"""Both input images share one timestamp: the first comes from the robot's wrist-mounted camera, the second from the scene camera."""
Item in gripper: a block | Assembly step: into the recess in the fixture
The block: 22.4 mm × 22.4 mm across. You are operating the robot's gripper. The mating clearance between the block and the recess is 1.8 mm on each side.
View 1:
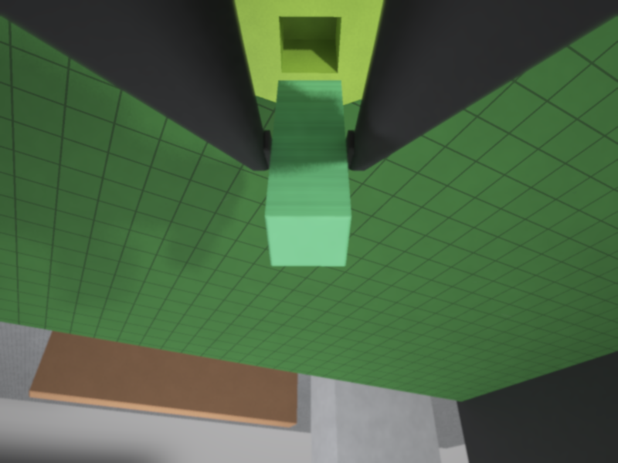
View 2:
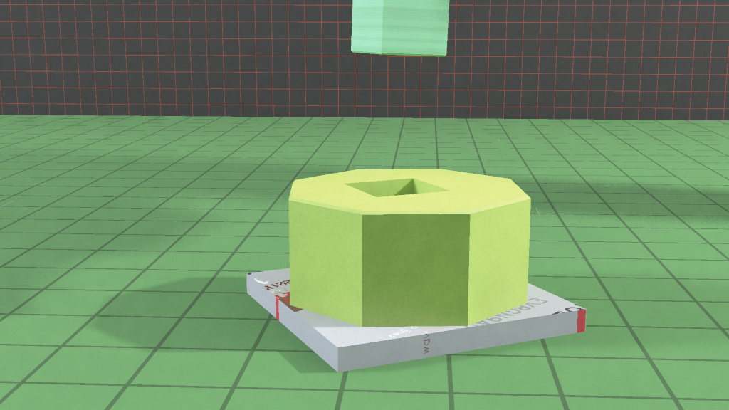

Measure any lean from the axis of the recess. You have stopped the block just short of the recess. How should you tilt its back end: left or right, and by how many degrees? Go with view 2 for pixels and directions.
Left, 2°

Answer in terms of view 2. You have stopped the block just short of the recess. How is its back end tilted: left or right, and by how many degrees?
Right, 2°

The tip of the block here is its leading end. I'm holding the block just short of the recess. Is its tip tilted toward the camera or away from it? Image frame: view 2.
Toward the camera.
